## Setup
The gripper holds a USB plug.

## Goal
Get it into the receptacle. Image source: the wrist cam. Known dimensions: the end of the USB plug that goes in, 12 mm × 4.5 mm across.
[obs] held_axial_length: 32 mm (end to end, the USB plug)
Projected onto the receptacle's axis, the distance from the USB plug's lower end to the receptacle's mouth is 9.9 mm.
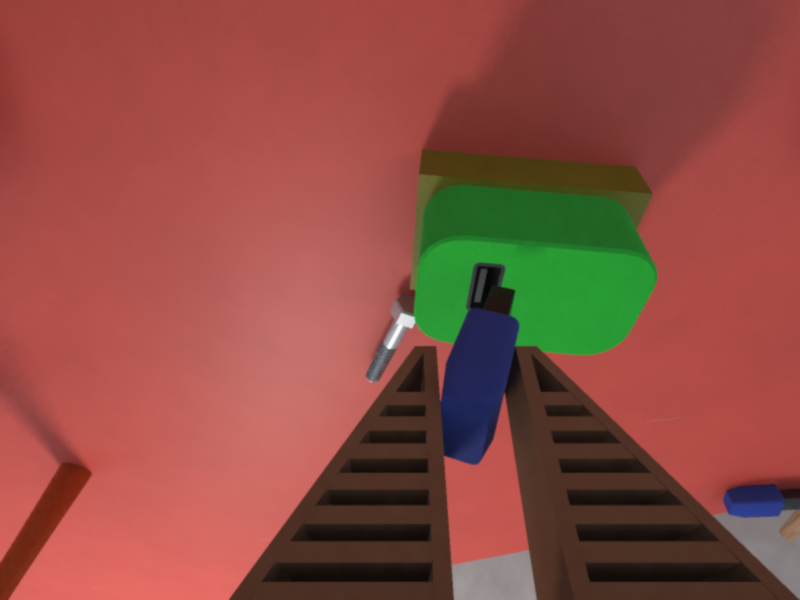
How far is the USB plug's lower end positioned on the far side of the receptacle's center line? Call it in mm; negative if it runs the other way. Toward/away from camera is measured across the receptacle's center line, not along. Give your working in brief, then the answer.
Tip at (499, 312), receptacle at (484, 288)
Gap along the axis ≈ 9.9 mm
Pushed straight in, it lands at (495, 280)
Its miss has a component of 7.6 px closer to the camera
Scale that way ≈ 3.5 px/mm
Offset = 7.6 / 3.5 = 2.2 mm
So: -2.2
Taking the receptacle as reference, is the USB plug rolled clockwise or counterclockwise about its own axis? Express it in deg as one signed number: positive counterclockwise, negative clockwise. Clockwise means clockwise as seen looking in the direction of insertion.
2
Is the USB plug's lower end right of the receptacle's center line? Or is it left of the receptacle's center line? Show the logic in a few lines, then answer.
Tip at (499, 312), receptacle at (484, 288)
Gap along the axis ≈ 9.9 mm
Pushed straight in, it lands at (495, 280)
Its miss has a component of 11.7 px right
Scale that way ≈ 4.71 px/mm
Offset = 11.7 / 4.71 = 2.5 mm
So: Right
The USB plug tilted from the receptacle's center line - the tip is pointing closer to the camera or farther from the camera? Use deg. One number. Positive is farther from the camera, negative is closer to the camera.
13
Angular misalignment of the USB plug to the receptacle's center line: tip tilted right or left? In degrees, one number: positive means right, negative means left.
13
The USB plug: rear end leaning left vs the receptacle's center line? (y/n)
Yes
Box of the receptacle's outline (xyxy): [469, 265, 501, 310]
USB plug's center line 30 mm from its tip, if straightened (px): (513, 451)
